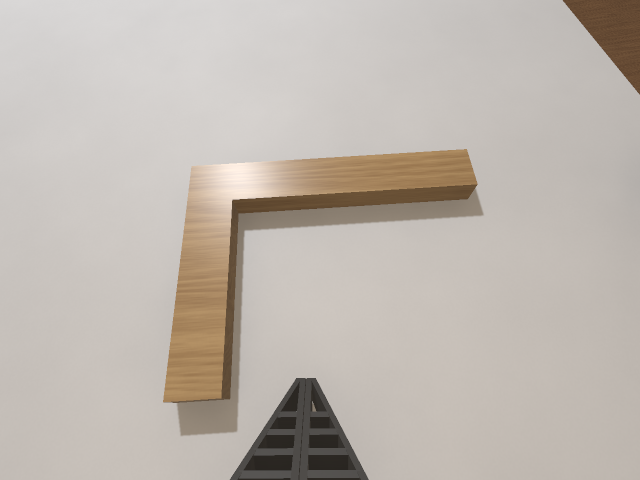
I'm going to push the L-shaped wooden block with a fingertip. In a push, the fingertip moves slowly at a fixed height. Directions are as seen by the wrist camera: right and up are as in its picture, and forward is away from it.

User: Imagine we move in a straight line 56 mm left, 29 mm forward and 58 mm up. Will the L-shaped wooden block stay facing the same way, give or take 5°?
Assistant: No

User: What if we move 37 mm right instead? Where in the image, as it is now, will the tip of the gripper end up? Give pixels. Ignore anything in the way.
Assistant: (416, 387)

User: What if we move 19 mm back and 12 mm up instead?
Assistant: (303, 371)
